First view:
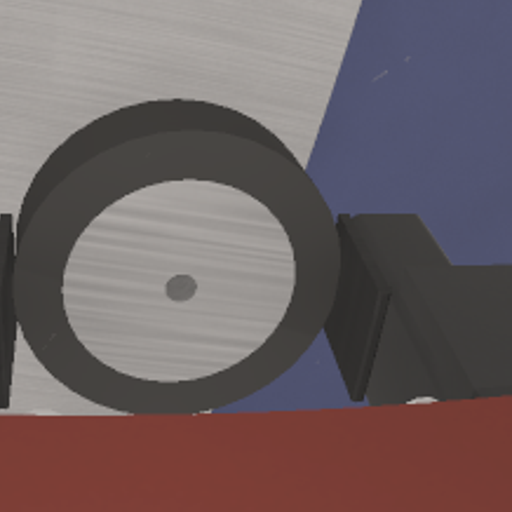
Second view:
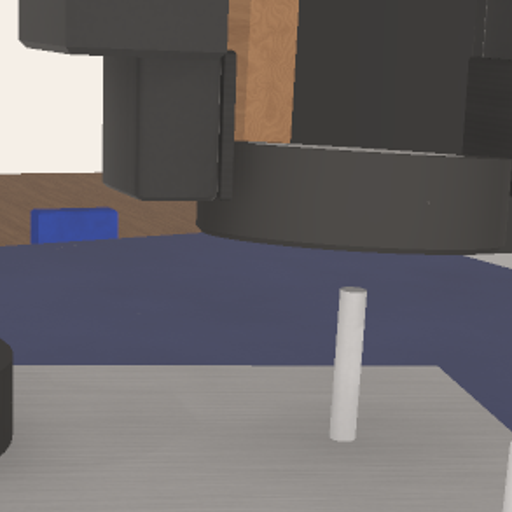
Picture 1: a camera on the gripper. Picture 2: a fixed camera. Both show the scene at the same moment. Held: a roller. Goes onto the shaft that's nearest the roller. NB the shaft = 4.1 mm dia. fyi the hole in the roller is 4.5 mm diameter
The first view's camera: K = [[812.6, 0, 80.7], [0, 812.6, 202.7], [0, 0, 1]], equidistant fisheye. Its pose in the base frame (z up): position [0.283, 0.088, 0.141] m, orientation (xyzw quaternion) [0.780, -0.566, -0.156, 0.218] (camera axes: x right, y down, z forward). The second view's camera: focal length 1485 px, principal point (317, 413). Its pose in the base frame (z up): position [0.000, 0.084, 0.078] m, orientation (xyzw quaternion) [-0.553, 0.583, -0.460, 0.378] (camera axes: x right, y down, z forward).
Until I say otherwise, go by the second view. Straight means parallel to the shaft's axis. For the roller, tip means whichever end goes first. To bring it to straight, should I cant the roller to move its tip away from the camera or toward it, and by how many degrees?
Tip away from the camera, 6.0°

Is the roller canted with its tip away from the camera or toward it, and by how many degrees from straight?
Tip toward the camera, 6.0°

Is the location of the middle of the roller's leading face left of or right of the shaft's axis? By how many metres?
left, 0.0011 m

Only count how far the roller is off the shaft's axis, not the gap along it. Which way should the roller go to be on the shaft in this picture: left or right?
right

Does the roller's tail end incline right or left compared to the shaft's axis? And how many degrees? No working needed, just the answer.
left, 0.6 degrees

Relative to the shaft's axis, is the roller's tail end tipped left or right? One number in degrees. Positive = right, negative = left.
-0.6

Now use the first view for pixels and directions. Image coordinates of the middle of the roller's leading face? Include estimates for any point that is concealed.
(168, 242)

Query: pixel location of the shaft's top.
(169, 217)

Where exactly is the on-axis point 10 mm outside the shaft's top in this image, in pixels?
(176, 252)

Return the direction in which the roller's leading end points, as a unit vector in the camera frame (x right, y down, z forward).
[-0.04, -0.43, 0.90]

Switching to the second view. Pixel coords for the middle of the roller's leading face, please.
(350, 239)

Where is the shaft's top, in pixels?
(353, 289)

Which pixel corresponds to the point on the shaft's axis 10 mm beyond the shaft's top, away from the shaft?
(358, 225)

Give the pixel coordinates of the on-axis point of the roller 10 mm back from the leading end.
(354, 172)

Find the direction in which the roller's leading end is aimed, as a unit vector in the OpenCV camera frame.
[-0.06, 0.98, 0.19]

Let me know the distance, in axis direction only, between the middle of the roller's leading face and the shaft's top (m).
0.0078 m

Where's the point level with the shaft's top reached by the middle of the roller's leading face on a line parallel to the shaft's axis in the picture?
(346, 289)

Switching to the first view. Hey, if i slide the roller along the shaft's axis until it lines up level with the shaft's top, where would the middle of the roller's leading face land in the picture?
(163, 215)

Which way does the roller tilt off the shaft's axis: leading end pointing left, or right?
left

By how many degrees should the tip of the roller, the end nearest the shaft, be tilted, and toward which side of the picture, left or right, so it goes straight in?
3.2° to the right
